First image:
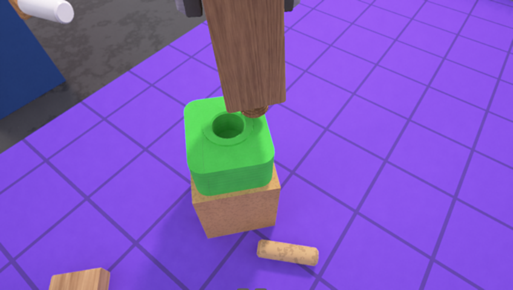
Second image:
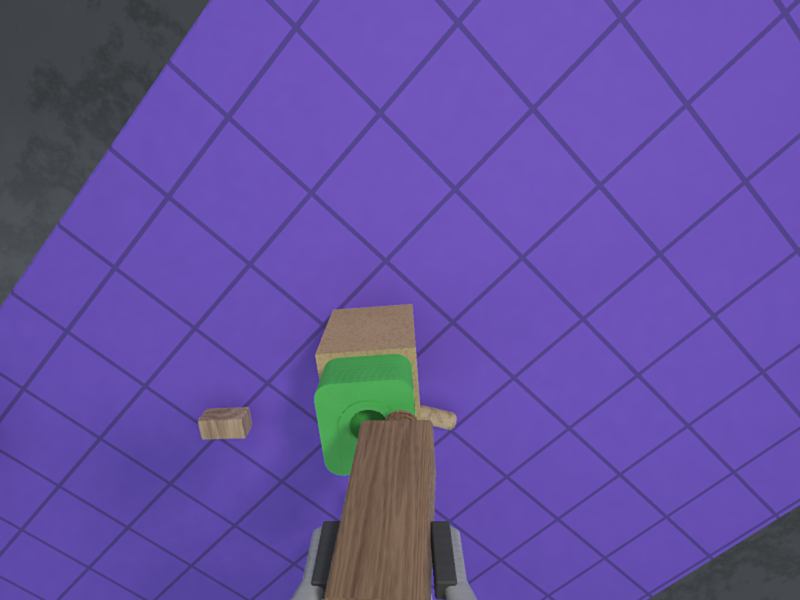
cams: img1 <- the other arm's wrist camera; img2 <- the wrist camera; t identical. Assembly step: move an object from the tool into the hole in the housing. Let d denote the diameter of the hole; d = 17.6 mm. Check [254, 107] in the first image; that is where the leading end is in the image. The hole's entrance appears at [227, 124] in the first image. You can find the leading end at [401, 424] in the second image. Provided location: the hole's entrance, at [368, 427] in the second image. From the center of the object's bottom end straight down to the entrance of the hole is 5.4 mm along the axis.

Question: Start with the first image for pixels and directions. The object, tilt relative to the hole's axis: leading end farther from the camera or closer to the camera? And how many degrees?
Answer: 2° farther
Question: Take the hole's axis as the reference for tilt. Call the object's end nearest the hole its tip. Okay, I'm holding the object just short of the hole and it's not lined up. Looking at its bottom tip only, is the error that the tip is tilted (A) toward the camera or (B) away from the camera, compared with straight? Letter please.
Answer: B
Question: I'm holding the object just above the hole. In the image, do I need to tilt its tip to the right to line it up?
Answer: No
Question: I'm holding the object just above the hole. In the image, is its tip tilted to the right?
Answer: Yes
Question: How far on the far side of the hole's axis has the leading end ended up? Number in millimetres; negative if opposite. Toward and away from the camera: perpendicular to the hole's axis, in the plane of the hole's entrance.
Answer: 6.3
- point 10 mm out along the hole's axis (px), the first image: [226, 111]
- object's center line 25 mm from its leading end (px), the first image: [249, 72]
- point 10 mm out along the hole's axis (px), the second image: [367, 441]
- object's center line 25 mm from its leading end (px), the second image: [396, 465]
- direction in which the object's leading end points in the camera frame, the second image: [0.08, -0.38, 0.92]
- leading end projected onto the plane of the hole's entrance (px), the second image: [401, 416]
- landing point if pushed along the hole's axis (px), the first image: [254, 114]
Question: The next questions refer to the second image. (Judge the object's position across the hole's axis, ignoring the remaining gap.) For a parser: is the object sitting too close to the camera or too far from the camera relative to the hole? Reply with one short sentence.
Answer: It is too close to the camera.
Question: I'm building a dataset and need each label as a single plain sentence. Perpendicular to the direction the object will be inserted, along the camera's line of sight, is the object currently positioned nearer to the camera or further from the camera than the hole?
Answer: It is positioned nearer to the camera.
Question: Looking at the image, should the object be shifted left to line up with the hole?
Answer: Yes
